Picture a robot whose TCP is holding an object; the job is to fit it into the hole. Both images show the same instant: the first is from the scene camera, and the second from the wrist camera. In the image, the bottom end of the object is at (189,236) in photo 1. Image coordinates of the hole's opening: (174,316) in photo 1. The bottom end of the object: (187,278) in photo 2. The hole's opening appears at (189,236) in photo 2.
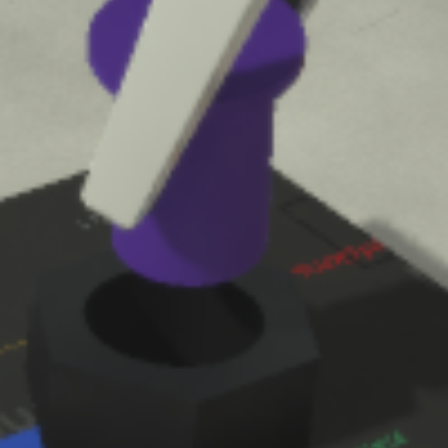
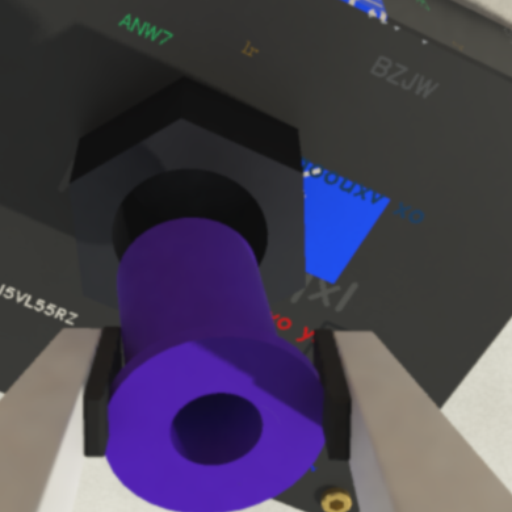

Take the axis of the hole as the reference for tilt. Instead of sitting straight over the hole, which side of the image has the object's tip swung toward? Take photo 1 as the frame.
Right
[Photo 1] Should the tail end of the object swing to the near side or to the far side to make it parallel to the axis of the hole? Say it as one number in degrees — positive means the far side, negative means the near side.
7.1
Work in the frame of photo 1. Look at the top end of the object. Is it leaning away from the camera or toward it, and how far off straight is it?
Toward the camera, 7.1 degrees
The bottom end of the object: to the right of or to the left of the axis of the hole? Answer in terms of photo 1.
Right
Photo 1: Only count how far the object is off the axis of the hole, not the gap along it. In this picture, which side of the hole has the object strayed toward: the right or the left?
It has strayed toward the right.
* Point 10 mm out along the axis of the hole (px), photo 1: (181,241)
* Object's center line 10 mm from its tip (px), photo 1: (192,166)
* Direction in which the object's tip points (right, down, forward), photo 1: [0.05, 0.75, 0.66]
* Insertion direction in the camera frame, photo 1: [-0.01, 0.82, 0.57]
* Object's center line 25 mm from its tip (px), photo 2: (213,412)
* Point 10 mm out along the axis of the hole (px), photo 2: (188,280)
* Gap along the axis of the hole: 10.9 mm
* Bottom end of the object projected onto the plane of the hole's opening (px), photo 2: (189,231)
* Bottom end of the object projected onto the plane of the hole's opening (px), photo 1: (181,318)
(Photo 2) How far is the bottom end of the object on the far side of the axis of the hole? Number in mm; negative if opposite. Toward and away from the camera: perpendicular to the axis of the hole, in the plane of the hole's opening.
-0.9
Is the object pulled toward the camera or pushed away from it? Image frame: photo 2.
pulled
